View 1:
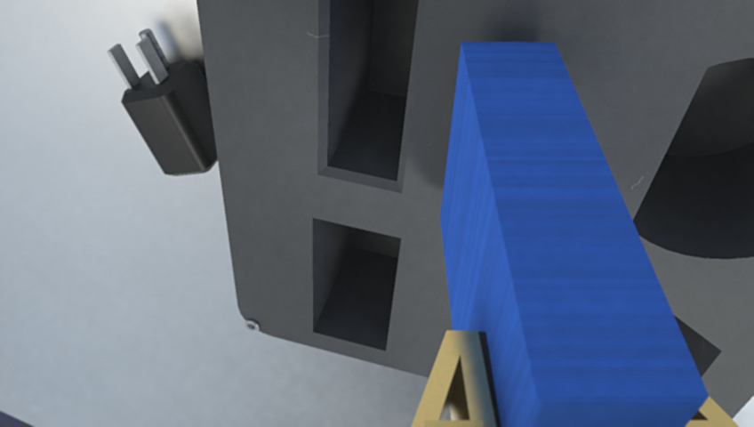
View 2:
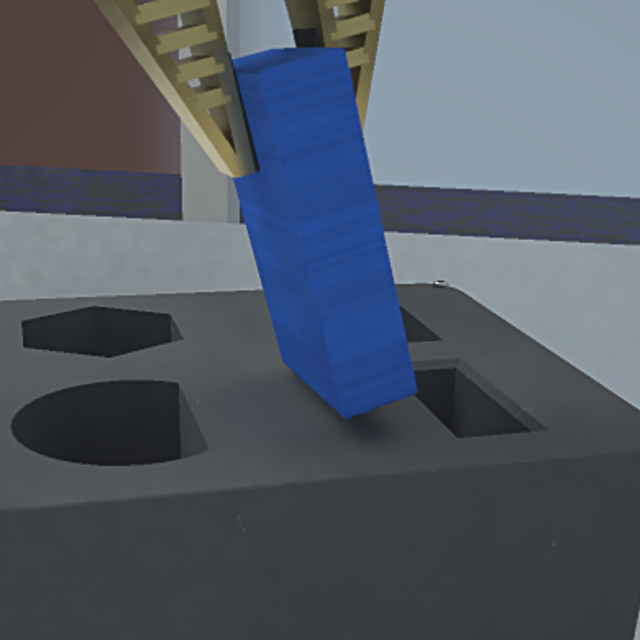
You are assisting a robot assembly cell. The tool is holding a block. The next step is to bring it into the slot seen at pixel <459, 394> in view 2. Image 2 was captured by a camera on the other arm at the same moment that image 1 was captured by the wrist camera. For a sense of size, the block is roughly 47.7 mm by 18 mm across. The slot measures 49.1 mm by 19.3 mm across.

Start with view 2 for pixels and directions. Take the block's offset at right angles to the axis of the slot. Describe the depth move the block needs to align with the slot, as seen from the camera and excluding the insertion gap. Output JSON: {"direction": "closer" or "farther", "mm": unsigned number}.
{"direction": "farther", "mm": 10.6}

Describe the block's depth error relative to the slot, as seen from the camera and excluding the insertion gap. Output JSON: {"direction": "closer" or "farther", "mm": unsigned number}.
{"direction": "closer", "mm": 10.6}

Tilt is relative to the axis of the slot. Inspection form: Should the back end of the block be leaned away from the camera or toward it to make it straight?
The back end should be leaned 3° away from the camera.

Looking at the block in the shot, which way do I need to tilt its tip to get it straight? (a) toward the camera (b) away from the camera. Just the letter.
a

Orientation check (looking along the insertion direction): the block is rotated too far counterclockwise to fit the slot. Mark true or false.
True

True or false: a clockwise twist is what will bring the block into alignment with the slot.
True

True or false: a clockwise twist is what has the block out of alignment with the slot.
False

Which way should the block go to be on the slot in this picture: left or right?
right

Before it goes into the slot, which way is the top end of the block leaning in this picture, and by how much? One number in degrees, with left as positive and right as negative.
15°

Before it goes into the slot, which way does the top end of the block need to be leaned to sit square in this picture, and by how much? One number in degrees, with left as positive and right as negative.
-15°
